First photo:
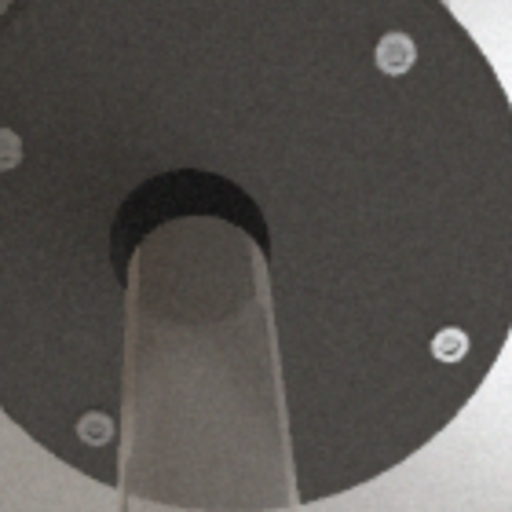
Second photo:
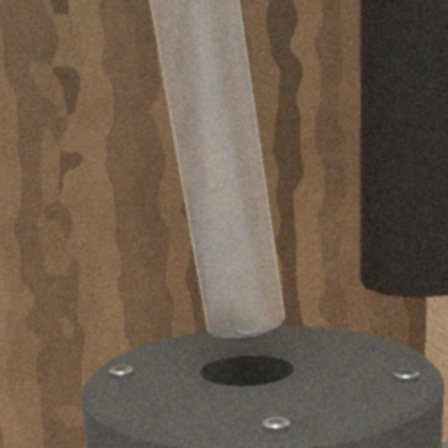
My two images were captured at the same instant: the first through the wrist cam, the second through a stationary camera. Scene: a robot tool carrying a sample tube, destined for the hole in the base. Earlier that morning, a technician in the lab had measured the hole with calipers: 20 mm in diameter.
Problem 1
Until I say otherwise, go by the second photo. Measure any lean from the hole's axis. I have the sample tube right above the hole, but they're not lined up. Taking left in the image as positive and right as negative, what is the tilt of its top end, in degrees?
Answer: 7°
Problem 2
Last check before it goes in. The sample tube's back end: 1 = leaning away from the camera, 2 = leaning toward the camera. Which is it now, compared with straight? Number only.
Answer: 2
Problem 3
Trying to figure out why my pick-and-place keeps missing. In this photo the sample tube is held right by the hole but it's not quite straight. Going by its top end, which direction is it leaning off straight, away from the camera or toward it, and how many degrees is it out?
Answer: Toward the camera, 5°
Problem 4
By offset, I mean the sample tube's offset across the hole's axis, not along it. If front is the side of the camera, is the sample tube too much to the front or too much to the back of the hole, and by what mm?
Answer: Too much to the front, 1.0 mm.
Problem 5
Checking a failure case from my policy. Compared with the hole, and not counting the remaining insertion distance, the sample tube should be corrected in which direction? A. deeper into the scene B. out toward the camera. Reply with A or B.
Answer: A
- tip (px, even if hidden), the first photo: (198, 277)
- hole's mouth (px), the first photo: (190, 249)
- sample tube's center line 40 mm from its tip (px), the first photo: (206, 469)
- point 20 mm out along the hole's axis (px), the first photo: (189, 303)
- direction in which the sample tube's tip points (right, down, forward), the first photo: [-0.10, -0.60, 0.79]
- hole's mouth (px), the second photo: (246, 370)
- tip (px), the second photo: (246, 326)
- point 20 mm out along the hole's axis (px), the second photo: (243, 277)
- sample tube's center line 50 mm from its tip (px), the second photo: (207, 82)
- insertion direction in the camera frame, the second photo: [0.06, 0.90, 0.43]
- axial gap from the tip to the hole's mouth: 9.9 mm
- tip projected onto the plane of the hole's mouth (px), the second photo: (248, 371)
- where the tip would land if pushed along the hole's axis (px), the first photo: (198, 251)
